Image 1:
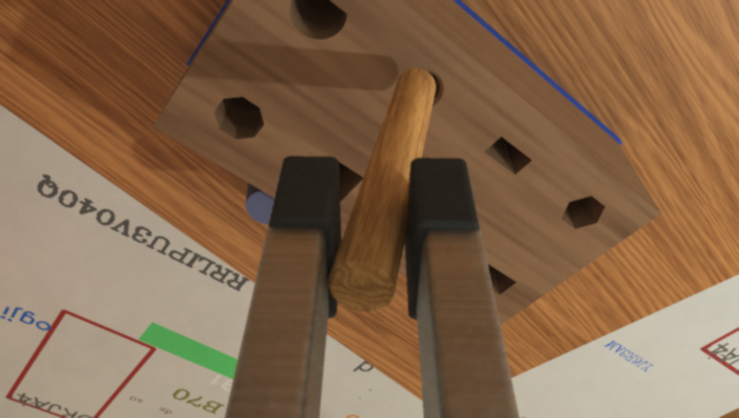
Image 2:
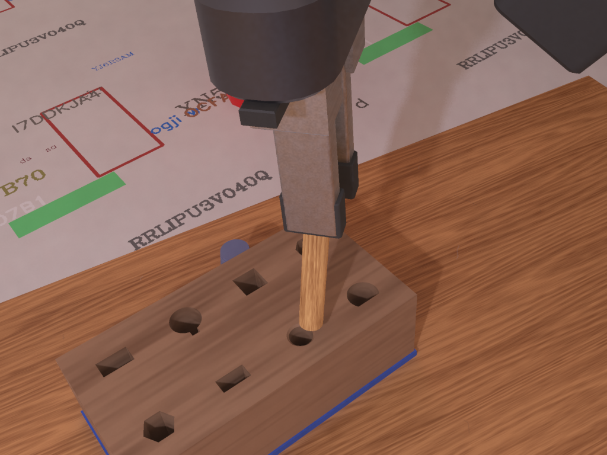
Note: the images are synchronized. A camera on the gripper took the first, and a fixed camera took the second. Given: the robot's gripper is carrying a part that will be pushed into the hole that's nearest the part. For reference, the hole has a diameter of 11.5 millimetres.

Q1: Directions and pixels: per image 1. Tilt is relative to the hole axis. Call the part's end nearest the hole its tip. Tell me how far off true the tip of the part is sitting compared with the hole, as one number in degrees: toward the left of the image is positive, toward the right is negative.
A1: -8°
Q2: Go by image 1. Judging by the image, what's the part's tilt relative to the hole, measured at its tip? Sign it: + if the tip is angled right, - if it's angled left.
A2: 8°
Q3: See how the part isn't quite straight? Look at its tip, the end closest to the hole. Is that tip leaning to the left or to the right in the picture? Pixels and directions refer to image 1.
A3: Right
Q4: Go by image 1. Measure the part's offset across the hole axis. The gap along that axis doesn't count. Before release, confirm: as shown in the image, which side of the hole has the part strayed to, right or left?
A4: Left
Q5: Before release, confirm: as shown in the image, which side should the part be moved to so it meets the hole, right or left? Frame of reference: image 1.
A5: Right
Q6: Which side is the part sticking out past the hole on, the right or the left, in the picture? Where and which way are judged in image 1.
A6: left
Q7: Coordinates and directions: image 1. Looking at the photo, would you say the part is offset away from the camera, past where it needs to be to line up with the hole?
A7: No
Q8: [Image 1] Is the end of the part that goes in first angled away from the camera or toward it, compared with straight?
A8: away
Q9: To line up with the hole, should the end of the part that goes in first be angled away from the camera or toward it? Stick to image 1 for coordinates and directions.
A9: toward
